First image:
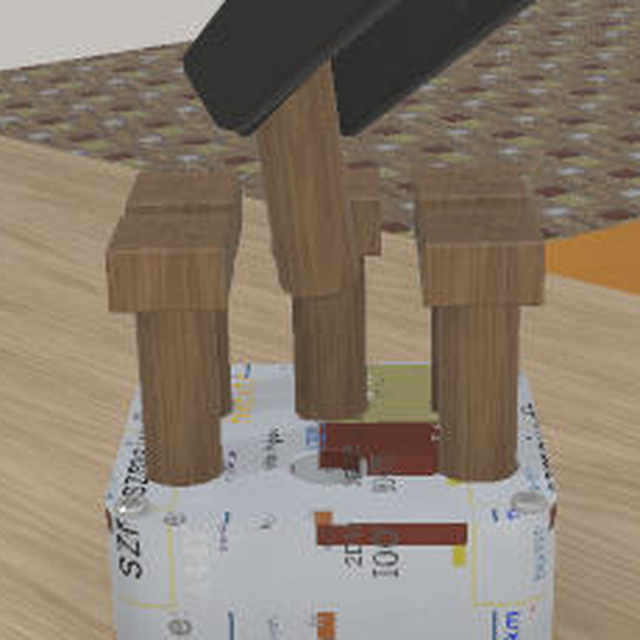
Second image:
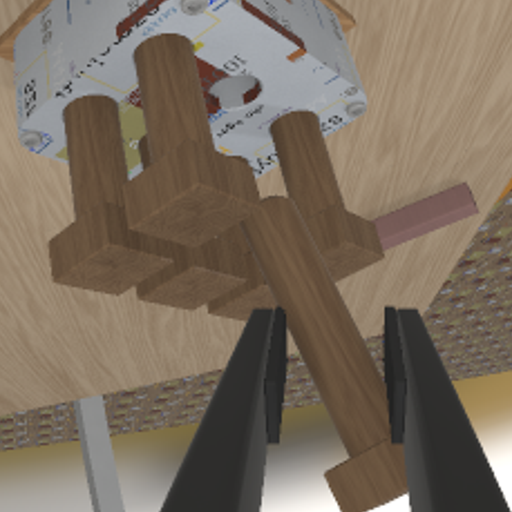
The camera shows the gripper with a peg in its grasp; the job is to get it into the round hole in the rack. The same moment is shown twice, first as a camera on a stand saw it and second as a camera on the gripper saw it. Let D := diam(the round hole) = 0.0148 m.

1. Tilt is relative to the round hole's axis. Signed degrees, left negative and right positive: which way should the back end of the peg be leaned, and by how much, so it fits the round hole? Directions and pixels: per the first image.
+6°
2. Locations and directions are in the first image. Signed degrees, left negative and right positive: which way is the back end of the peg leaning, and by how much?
-6°
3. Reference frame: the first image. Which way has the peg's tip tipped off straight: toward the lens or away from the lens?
Away from the lens, by 8°.
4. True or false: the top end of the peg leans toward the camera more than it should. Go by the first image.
True
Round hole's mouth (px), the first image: (329, 465)
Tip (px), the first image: (320, 285)
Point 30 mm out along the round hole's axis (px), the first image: (326, 316)
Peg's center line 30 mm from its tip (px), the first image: (296, 131)
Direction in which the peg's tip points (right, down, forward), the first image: [0.15, 0.86, 0.49]
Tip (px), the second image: (264, 208)
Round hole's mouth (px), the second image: (235, 93)
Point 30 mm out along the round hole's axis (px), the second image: (258, 186)
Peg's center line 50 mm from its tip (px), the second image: (351, 388)
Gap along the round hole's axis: 35.8 mm
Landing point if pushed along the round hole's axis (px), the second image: (235, 95)
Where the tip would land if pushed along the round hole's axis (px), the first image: (325, 464)
